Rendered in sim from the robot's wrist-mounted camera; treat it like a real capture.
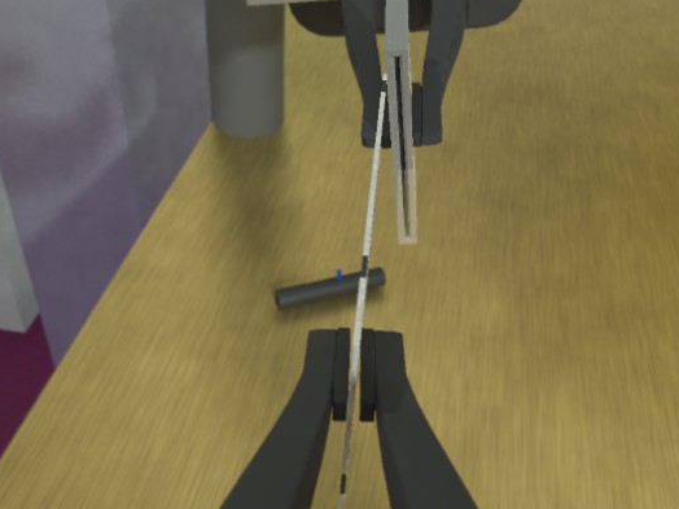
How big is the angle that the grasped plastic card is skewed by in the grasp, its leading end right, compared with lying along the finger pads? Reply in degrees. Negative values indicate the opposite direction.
3

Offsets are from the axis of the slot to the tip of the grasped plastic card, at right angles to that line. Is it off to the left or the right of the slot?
left

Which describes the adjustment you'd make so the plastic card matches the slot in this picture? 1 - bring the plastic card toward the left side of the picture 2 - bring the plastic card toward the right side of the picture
2

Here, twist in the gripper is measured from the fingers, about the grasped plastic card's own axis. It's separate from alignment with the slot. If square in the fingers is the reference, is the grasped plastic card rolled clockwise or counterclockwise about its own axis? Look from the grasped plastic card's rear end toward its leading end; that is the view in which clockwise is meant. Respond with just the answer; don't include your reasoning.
clockwise

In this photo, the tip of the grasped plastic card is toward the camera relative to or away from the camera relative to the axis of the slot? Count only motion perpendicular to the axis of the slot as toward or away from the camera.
toward

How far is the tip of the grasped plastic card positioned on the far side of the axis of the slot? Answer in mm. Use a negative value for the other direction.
-3

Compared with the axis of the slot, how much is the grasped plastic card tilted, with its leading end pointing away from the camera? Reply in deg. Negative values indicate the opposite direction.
3

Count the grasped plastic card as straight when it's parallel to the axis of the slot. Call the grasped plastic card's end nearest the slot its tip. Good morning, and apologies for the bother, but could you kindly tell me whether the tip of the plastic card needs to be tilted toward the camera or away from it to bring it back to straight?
Toward

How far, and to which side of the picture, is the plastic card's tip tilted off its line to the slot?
2° to the right

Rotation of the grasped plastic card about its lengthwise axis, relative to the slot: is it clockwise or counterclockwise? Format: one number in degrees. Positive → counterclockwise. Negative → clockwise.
-9

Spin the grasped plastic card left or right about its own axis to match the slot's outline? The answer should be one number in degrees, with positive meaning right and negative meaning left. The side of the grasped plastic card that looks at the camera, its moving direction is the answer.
-9
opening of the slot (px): [402, 156]
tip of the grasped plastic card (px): [375, 178]
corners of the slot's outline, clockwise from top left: [394, 62], [399, 62], [409, 235], [404, 235]
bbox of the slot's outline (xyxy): [394, 62, 409, 235]
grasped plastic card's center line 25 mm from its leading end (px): [368, 239]
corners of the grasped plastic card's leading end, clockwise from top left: [382, 79], [386, 80], [369, 261], [365, 260]
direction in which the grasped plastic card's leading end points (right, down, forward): [0.07, -0.66, 0.74]
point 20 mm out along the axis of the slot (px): [402, 203]
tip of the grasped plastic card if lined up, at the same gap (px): [402, 188]
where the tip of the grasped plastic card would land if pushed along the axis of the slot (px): [376, 146]
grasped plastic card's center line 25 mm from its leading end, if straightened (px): [373, 244]
